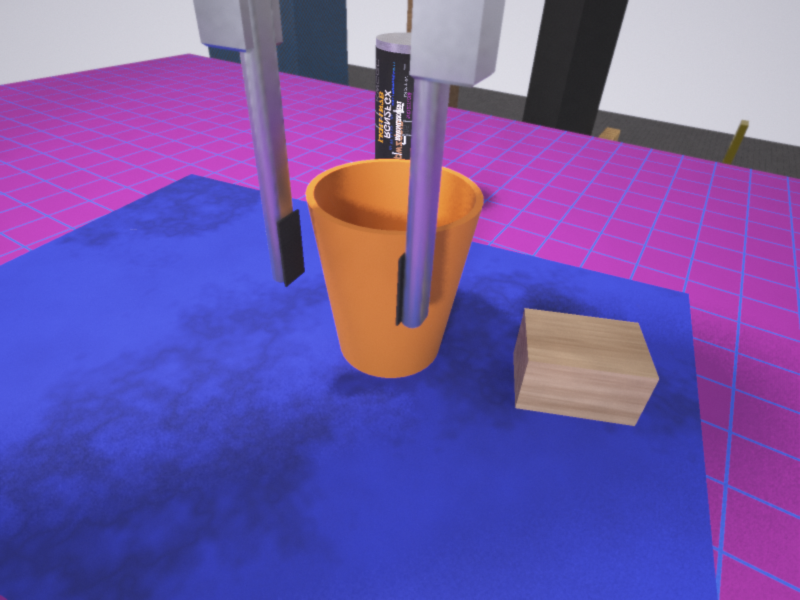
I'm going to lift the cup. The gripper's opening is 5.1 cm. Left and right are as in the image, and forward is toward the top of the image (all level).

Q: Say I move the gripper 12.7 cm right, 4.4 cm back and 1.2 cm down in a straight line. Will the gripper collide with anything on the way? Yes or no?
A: No
